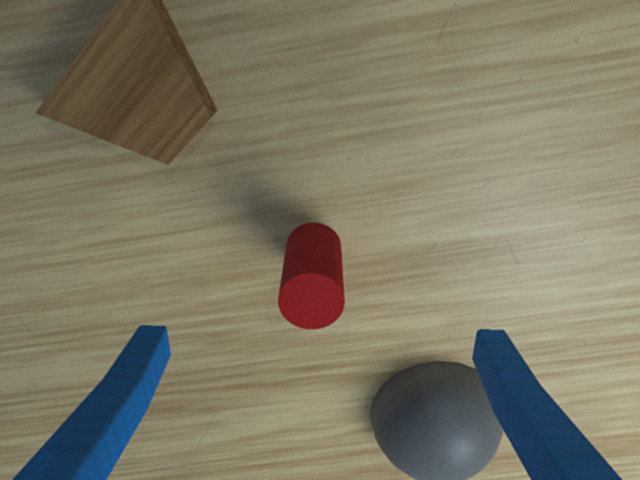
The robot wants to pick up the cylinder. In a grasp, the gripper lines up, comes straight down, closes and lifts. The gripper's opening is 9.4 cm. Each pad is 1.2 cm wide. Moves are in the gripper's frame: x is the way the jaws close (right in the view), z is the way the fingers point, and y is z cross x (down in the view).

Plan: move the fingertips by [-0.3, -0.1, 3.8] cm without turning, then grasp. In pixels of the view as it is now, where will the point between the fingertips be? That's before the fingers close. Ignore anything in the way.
[314, 277]

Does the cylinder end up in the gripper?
Yes
